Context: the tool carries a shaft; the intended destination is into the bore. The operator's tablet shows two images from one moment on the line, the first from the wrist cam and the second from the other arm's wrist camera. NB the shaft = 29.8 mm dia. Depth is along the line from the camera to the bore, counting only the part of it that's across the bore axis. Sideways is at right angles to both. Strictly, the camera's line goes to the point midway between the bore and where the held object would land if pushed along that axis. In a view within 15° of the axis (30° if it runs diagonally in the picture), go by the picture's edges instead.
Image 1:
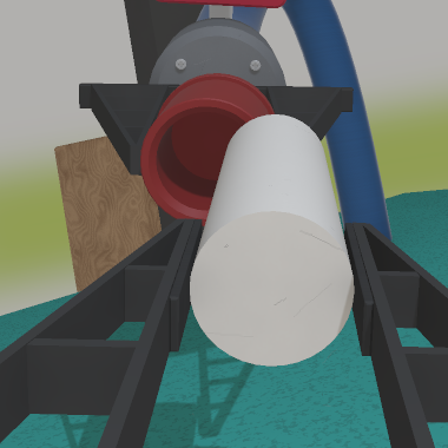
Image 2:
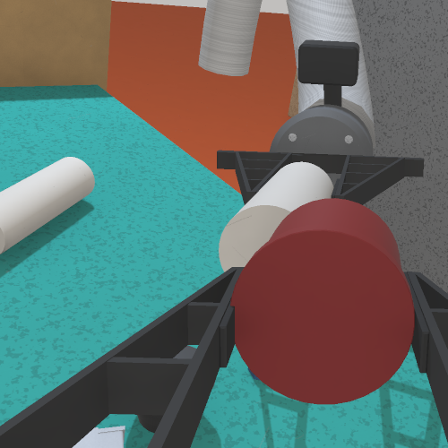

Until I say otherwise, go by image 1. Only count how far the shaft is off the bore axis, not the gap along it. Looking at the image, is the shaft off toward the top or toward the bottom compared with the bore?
It's off toward the top of the image.
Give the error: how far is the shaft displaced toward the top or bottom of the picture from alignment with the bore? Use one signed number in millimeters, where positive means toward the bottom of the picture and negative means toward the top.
-1 mm
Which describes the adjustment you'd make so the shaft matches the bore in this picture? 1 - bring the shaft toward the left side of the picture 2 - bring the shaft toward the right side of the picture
1
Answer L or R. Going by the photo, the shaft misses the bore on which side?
R
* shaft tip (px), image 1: (275, 164)
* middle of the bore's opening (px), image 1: (206, 163)
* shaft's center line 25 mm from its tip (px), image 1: (274, 188)
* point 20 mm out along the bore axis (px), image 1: (199, 182)
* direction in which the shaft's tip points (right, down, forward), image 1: [-0.01, -0.18, 0.98]
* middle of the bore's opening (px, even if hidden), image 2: (333, 263)
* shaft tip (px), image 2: (266, 252)
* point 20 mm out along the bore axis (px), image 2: (337, 244)
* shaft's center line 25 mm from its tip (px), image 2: (279, 231)
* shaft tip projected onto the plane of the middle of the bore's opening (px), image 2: (265, 255)
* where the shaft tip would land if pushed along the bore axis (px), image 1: (275, 161)
